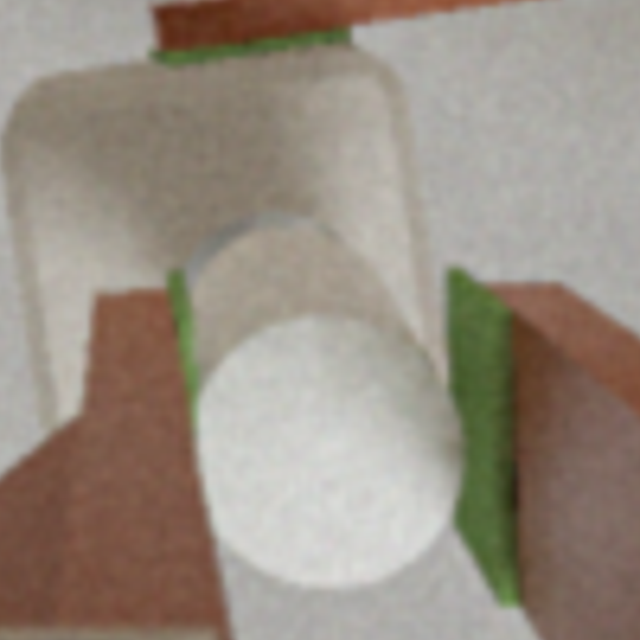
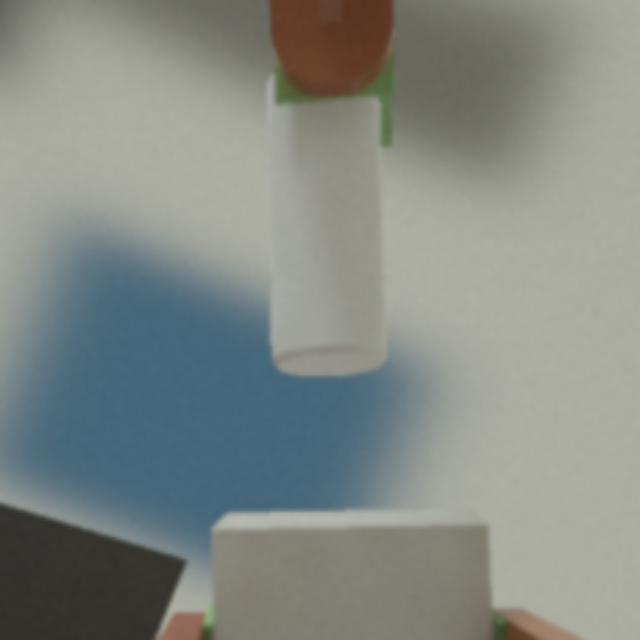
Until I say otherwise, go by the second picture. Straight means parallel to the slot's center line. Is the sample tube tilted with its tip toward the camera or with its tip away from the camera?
It's tilted 2° with its tip toward the camera.
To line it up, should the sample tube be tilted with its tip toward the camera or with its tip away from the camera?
Tilt it 2° with its tip away from the camera.
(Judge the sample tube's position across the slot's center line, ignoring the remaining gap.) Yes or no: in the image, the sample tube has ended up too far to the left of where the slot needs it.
No
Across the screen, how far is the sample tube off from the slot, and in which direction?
2.6 mm to the right
